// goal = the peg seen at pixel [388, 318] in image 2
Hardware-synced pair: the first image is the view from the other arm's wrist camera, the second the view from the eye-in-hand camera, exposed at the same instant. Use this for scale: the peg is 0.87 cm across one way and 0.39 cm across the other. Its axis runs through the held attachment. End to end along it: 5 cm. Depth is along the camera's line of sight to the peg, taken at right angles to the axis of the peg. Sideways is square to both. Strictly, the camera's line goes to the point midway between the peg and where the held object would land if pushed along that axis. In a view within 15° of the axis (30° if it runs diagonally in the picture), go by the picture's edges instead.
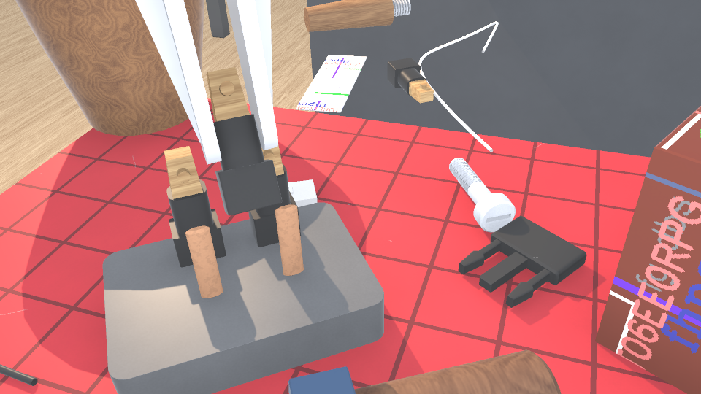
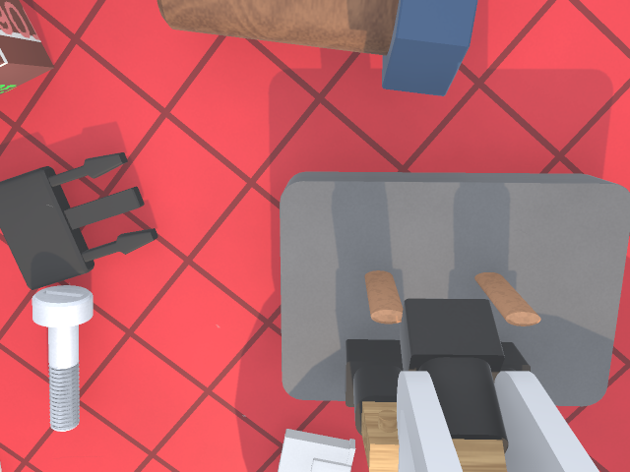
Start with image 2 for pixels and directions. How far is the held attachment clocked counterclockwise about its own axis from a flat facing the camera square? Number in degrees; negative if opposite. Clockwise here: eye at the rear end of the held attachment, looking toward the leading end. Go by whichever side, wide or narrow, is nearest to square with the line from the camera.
-14
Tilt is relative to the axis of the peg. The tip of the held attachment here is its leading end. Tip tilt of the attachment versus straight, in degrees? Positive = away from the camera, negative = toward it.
-28°
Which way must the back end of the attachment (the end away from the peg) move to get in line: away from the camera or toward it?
Toward it
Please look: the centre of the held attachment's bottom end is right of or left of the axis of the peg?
right
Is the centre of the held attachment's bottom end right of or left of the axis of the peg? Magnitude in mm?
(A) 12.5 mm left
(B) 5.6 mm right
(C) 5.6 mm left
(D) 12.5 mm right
D
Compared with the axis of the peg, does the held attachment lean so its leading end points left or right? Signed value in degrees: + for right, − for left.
9
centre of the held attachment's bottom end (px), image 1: (253, 207)
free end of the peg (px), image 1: (285, 206)
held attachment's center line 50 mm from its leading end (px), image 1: (220, 71)
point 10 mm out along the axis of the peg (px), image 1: (283, 185)
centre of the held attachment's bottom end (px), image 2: (442, 318)
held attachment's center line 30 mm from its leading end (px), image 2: (464, 436)
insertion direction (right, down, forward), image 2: [0.04, -0.24, 0.97]
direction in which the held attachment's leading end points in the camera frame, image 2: [0.02, -0.68, 0.73]
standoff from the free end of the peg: 4.9 mm
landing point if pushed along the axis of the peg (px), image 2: (439, 310)
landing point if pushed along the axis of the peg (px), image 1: (255, 218)
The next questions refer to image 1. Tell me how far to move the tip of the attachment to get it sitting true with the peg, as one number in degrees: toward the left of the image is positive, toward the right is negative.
5°
